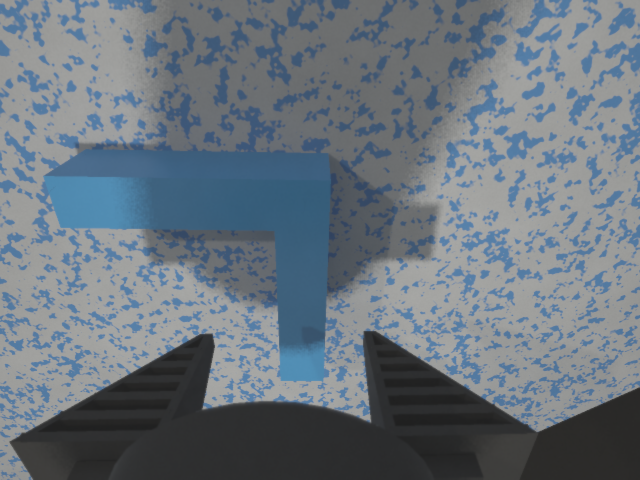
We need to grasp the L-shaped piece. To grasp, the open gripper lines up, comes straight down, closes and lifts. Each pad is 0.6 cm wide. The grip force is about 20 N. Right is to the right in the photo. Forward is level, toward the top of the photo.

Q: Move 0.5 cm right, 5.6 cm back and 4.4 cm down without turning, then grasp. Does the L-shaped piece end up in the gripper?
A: Yes
